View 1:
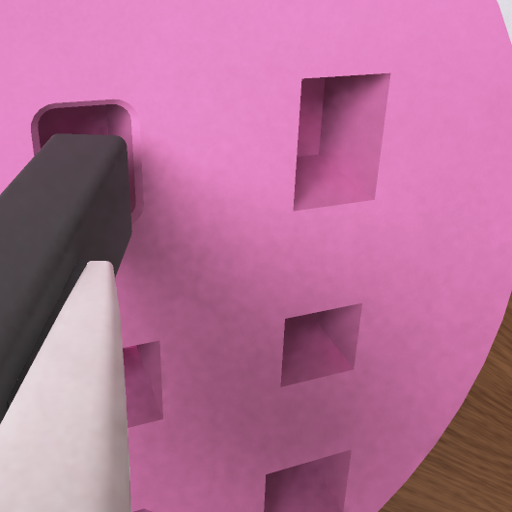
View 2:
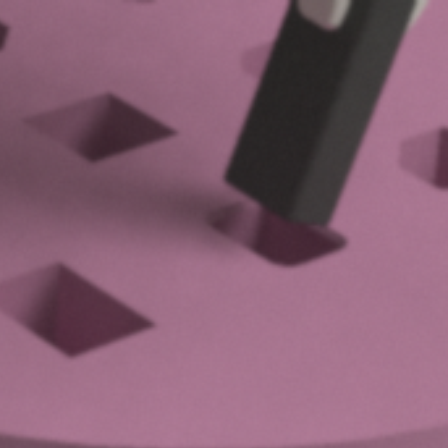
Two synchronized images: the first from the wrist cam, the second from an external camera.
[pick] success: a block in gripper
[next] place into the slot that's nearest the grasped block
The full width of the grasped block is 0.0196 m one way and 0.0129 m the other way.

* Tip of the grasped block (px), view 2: (275, 203)
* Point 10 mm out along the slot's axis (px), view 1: (100, 191)
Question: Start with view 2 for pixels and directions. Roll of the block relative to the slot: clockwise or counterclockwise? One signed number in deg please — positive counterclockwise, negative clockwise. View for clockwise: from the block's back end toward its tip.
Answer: 0.0
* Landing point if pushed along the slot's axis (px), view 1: (88, 177)
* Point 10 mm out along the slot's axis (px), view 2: (279, 182)
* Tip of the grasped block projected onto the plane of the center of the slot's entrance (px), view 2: (273, 227)
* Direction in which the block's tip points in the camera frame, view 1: [-0.03, -0.44, 0.90]
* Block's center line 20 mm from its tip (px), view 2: (313, 103)
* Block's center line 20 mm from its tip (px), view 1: (62, 239)
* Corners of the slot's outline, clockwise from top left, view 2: (204, 218), (267, 195), (348, 243), (285, 267)
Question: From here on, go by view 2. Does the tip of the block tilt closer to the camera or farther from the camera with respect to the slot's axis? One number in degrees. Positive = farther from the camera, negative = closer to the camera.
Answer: -13.8
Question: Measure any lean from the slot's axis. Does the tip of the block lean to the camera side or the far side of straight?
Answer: It leans to the camera side, by 13.8°.
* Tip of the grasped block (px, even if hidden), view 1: (92, 187)
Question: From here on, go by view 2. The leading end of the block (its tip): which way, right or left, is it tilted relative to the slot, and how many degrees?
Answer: Left, 16.4°
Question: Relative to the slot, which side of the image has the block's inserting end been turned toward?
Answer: Left
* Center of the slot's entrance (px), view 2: (276, 230)
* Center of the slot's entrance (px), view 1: (90, 169)
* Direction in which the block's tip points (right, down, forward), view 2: [-0.35, 0.86, 0.36]
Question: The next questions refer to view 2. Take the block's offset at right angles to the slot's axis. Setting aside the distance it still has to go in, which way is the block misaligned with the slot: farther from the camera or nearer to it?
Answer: Farther
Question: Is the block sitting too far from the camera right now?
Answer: Yes
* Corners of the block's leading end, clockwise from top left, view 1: (53, 136), (123, 138), (129, 235), (64, 233)
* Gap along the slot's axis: 4.8 mm
